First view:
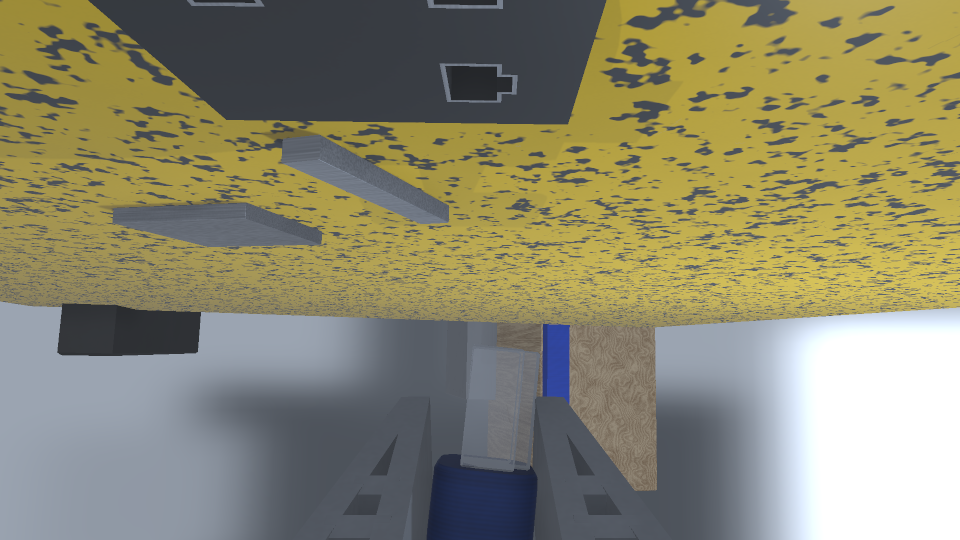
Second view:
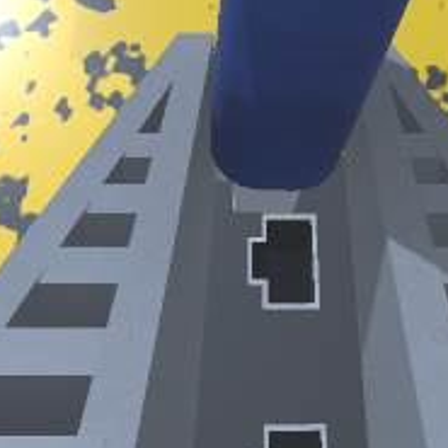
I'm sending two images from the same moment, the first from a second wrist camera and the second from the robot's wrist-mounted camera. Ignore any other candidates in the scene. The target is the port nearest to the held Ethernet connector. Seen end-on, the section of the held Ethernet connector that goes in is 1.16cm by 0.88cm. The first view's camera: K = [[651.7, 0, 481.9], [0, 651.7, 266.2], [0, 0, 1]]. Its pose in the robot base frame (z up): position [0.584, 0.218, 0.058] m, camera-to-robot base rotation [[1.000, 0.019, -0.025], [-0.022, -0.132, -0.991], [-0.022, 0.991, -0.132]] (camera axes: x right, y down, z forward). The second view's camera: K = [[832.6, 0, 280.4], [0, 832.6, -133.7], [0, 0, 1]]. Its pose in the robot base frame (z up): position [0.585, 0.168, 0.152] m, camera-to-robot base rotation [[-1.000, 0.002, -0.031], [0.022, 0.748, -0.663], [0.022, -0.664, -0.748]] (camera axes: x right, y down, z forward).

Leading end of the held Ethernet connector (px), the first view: [497, 348]
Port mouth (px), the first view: [472, 84]
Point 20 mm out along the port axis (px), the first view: [469, 221]
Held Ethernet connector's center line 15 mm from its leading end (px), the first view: [486, 463]
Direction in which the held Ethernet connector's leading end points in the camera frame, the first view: [0.10, -0.98, 0.17]
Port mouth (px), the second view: [290, 260]
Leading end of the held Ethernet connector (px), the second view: [262, 161]
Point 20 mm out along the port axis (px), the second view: [294, 212]
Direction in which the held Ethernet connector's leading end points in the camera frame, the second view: [-0.10, 0.63, 0.77]
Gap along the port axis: 37.3 mm
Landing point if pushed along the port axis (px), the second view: [261, 261]
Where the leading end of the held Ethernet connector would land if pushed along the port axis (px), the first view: [502, 84]

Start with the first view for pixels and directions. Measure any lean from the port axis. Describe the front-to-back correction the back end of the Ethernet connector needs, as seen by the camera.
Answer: Leaning away from the camera

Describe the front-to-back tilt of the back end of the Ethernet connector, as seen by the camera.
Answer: Leaning toward the camera

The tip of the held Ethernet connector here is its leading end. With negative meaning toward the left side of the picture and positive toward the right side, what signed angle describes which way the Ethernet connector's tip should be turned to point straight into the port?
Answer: -5°
